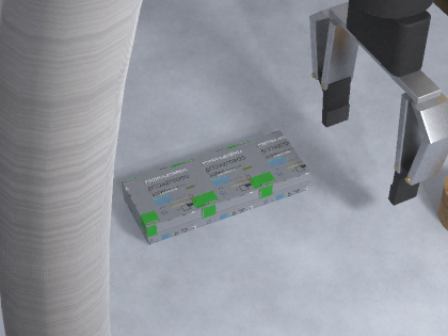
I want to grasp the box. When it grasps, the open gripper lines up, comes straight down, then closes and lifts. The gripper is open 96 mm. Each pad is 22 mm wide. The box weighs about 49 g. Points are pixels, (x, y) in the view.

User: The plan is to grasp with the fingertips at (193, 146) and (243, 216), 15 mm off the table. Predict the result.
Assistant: It's held firmly, and lifts cleanly.
